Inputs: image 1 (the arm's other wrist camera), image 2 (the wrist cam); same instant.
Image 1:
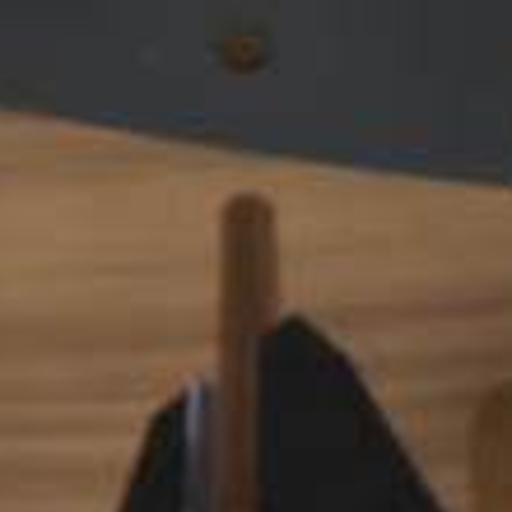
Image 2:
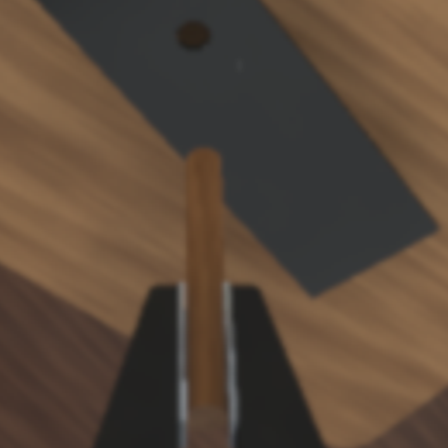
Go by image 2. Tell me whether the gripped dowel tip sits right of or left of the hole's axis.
Right
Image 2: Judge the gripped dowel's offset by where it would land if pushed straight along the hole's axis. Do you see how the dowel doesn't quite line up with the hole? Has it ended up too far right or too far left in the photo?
It's ended up too far right.
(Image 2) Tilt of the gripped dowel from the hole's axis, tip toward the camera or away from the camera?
Toward
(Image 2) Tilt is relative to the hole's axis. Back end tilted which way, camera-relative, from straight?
Away from the camera.
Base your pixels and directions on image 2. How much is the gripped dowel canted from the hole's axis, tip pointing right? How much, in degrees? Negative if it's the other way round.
1
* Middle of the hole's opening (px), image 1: (243, 47)
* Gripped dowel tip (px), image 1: (248, 217)
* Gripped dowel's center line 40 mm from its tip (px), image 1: (251, 475)
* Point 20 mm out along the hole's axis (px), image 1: (247, 125)
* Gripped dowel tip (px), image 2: (203, 161)
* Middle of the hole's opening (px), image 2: (193, 36)
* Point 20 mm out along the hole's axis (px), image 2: (195, 100)
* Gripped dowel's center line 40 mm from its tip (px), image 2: (205, 368)
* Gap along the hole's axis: 37.1 mm
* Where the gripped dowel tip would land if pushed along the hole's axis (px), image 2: (198, 33)
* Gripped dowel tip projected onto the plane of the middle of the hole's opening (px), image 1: (240, 56)
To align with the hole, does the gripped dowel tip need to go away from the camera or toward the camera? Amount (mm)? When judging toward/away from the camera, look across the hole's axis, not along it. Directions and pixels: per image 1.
Toward, 1.0 mm
